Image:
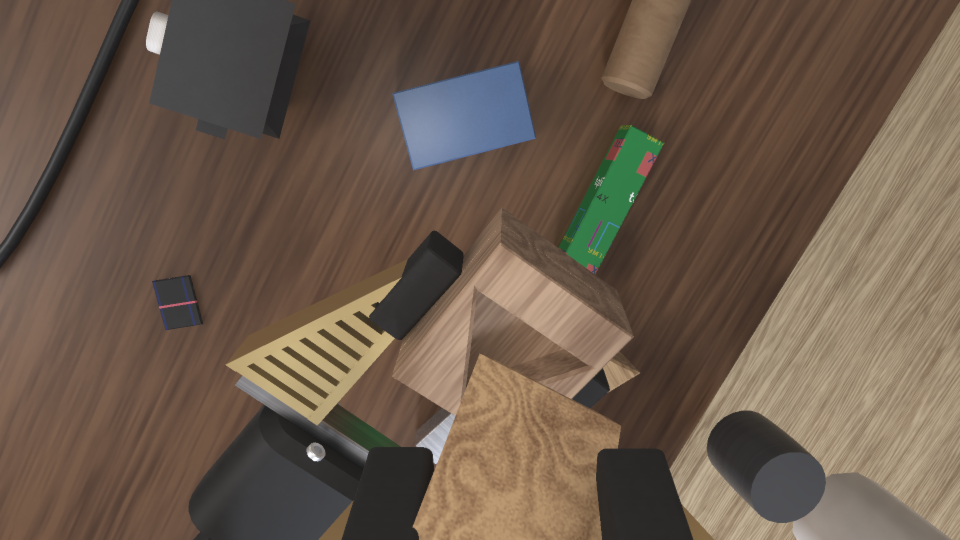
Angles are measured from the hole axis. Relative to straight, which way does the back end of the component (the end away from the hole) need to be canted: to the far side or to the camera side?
Camera side
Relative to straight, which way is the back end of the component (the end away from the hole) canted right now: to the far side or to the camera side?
Far side
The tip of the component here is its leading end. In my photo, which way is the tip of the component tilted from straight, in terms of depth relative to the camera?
Toward the camera
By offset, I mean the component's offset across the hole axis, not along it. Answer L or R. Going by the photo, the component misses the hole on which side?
R
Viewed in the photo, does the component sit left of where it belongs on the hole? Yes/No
No
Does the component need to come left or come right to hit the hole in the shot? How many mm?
Left, 4.4 mm
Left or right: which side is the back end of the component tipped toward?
Left
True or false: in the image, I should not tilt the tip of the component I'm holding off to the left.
False
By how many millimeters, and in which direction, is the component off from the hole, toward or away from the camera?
6.7 mm toward the camera
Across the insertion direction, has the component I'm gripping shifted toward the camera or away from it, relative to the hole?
It has shifted toward the camera.
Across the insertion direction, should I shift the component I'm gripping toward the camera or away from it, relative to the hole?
I should shift it away from the camera.
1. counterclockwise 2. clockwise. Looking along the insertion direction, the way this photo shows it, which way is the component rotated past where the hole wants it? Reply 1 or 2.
1
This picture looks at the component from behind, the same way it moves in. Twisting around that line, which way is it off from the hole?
Counterclockwise.
